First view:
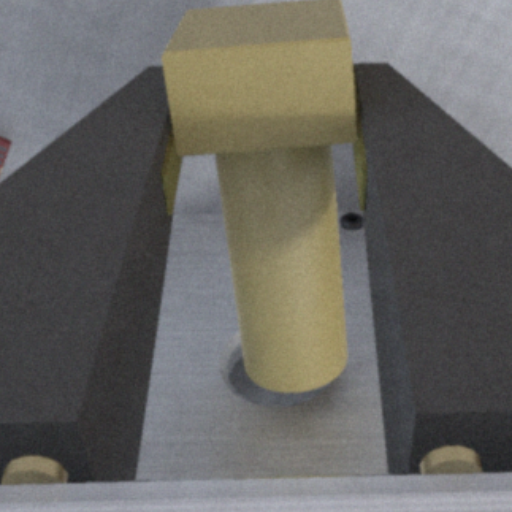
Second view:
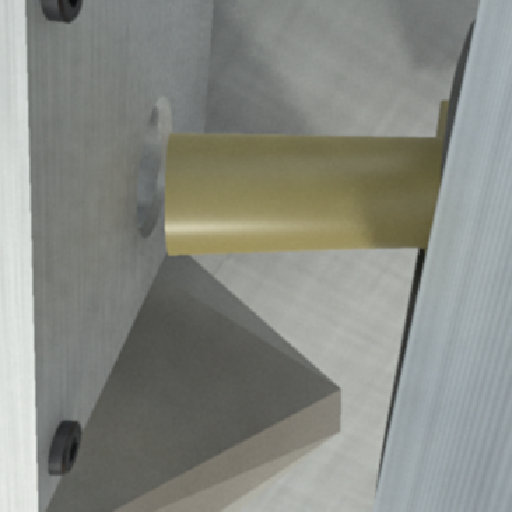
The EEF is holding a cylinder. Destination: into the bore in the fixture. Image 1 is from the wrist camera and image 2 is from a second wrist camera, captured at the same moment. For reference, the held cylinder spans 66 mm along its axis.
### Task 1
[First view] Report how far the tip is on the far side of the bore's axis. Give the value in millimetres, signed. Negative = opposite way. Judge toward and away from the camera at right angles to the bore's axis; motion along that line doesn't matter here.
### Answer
-2.5
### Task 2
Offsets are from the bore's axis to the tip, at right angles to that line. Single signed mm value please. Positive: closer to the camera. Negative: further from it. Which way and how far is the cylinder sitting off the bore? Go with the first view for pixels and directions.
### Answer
2.5
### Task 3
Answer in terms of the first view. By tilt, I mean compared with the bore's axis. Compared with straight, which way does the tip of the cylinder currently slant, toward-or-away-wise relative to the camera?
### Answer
Toward the camera
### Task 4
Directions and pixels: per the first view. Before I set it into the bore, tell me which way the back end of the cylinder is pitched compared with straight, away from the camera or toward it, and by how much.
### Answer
Away from the camera by 8°
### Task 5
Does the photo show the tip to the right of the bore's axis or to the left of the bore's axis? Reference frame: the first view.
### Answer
right
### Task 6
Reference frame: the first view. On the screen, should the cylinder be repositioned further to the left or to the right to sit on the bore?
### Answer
It should be repositioned further to the left.
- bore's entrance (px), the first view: (278, 359)
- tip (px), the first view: (296, 357)
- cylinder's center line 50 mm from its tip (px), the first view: (270, 116)
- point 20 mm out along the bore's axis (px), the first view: (275, 282)
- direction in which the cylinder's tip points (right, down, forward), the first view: [0.08, 0.91, 0.41]
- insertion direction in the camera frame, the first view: [0.00, 0.84, 0.54]
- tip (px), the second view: (170, 193)
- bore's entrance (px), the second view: (156, 167)
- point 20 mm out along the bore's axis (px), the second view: (277, 181)
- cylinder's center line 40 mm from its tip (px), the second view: (403, 192)
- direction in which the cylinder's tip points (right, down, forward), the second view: [-0.97, -0.01, -0.24]
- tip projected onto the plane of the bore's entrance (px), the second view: (151, 191)
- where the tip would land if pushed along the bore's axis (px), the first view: (296, 368)
